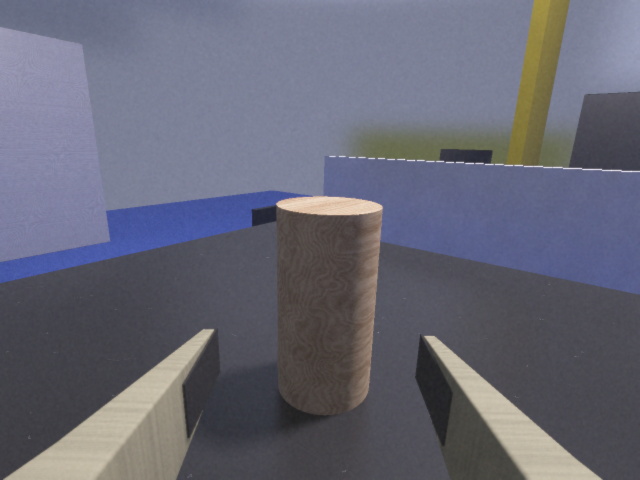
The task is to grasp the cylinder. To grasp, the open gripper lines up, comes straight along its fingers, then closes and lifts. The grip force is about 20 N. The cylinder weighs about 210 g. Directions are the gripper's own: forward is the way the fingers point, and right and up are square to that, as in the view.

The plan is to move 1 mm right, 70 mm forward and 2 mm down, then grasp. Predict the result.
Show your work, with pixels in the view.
Open fingertips: (259, 276) and (384, 280)
Their height above the table: 85 mm
Way in: clear.
The fingers overlap it by 3 mm from their tips.
They meet a corner or a slope.
That's too steep for friction to hold.
Answer: It slips out as the fingers close.

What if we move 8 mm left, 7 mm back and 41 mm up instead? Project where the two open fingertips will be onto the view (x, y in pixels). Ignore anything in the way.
(176, 234) and (411, 240)

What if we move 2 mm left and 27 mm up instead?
(208, 274) and (419, 281)
